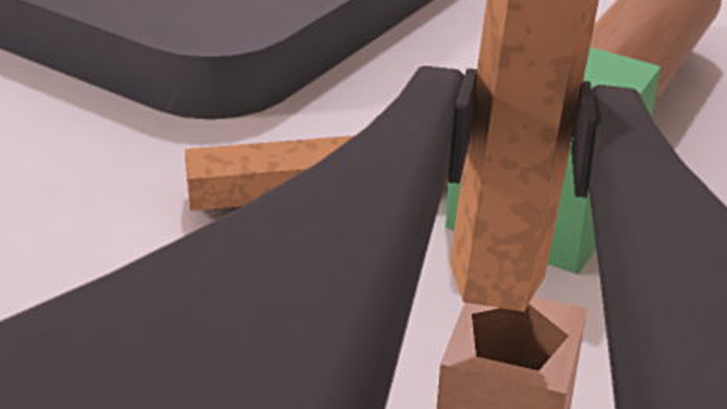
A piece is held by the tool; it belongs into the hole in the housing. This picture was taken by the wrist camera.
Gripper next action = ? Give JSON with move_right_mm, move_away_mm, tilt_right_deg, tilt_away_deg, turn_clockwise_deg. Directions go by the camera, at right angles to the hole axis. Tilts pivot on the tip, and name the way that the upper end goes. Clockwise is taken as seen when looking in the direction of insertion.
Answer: {"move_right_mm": 3.2, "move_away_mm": 1.8, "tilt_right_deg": -2, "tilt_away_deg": 0, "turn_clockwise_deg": 9}
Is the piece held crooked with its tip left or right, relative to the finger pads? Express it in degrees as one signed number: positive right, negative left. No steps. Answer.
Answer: -2
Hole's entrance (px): [516, 335]
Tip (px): [496, 279]
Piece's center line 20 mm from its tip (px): [520, 138]
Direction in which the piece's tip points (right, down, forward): [-0.12, 0.85, 0.51]
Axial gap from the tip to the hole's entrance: 9.7 mm
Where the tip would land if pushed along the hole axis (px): [489, 341]
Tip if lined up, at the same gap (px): [524, 274]
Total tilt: 2°
